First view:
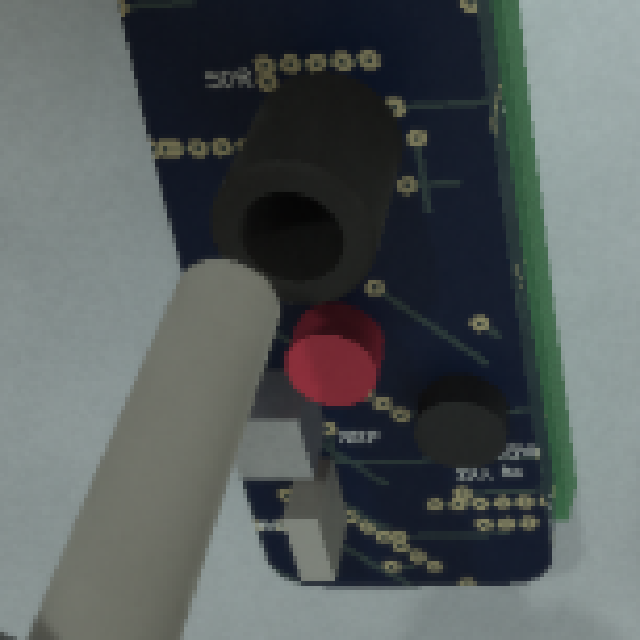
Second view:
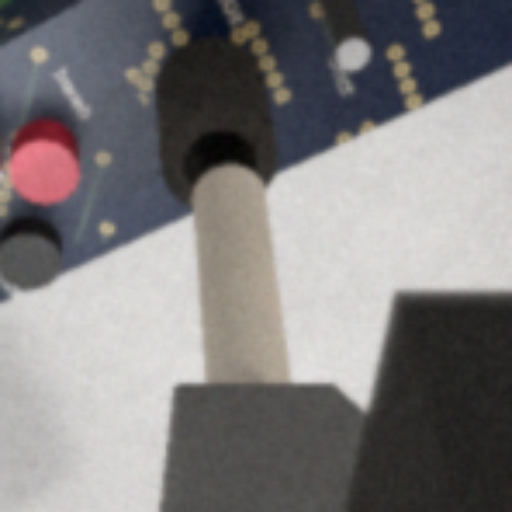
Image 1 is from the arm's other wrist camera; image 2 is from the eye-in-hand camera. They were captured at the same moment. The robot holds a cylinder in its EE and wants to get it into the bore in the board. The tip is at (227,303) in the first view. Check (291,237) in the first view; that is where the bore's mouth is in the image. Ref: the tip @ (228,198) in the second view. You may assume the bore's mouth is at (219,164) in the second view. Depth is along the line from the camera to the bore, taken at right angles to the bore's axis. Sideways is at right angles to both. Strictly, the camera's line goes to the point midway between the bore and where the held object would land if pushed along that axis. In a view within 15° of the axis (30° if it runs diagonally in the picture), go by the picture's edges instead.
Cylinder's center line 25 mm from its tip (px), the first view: (117,604)
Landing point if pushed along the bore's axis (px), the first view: (260,224)
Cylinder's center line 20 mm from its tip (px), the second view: (244,344)
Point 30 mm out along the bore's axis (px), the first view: (178,552)
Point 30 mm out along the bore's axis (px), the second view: (247,369)
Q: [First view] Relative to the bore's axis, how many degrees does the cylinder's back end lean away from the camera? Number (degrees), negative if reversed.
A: 1
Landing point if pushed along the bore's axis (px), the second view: (221,142)
